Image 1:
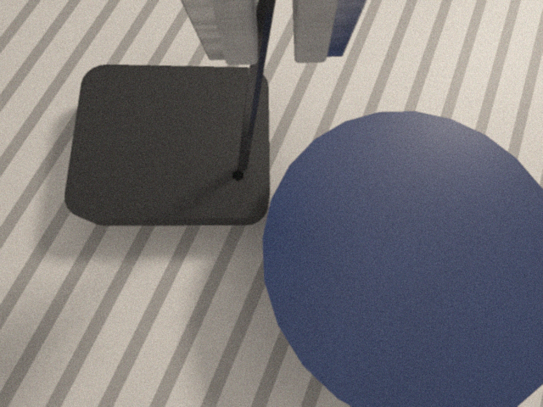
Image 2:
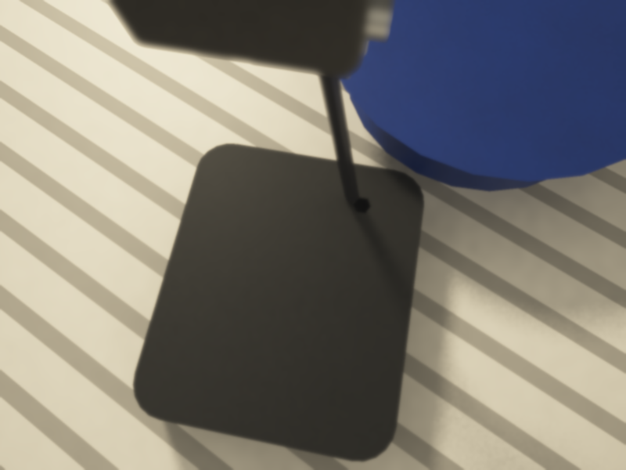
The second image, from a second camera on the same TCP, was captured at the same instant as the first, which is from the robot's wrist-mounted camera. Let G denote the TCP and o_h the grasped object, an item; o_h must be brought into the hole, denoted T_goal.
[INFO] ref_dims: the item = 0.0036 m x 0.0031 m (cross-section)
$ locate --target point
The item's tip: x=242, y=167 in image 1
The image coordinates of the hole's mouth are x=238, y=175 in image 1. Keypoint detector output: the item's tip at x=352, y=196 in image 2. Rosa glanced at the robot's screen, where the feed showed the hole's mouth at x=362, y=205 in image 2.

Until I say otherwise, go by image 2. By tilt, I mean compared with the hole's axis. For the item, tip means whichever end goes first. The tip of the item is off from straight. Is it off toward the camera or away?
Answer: toward
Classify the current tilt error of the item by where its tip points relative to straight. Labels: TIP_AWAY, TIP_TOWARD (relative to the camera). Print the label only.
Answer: TIP_TOWARD
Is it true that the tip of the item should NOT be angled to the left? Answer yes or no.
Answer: no
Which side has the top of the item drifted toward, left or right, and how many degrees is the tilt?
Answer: Left, 11°
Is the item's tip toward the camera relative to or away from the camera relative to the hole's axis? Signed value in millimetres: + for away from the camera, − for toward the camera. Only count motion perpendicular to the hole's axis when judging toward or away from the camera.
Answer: 1.4
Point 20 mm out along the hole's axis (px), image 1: x=234, y=150
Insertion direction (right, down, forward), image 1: [-0.05, 0.25, 0.97]
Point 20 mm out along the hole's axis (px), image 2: x=371, y=166
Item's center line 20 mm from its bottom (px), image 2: x=341, y=145
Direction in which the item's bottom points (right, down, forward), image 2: [0.18, 0.45, 0.88]
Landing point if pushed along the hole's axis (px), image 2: x=351, y=197
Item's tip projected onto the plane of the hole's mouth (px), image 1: x=242, y=167
